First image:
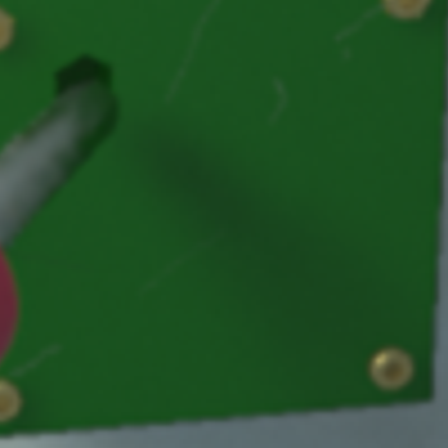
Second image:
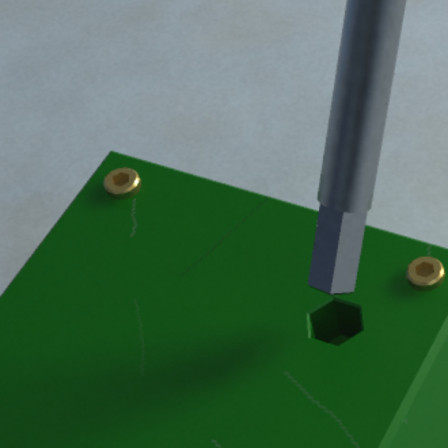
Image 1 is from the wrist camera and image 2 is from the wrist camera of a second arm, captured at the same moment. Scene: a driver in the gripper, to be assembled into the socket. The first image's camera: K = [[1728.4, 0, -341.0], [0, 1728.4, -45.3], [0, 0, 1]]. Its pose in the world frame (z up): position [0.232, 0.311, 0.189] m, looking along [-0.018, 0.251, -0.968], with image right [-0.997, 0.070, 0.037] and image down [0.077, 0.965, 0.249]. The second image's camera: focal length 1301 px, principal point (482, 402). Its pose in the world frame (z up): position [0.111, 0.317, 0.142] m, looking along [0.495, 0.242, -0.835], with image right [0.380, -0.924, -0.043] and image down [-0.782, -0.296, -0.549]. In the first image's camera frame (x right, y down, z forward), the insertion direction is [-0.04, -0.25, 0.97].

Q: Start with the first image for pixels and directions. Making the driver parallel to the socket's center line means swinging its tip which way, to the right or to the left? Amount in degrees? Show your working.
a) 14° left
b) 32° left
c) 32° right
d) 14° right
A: Tip at (93, 106)
20 mm back along its center line: (31, 170)
If it were straight, that would be at (157, 182)
The difference has a component of 116.8 px to the left
At about 11.17 px/mm, that's 116.8 / 11.17 = 10.5 mm
Its tail end leans asin(10.5 / 20) = 32° that way, so its tip points to the right
Answer: b
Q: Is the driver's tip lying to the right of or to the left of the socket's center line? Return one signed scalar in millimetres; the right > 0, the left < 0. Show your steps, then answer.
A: Tip at (93, 106), socket at (86, 87)
Gap along the axis ≈ 5.6 mm
Pushed straight in, it lands at (78, 88)
Its miss has a component of 7.8 px to the left
Scale that way ≈ 9.69 px/mm
Offset = 7.8 / 9.69 = 0.8 mm
Answer: -0.8
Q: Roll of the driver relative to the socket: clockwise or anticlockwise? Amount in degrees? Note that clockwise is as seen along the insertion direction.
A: 6° clockwise
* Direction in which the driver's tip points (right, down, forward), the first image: [0.49, -0.21, 0.84]
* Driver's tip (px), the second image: (330, 285)
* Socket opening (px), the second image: (335, 321)
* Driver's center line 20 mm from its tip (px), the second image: (358, 113)
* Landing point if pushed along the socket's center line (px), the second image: (337, 316)
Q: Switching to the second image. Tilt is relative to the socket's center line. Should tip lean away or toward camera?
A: away
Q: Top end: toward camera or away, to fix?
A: toward
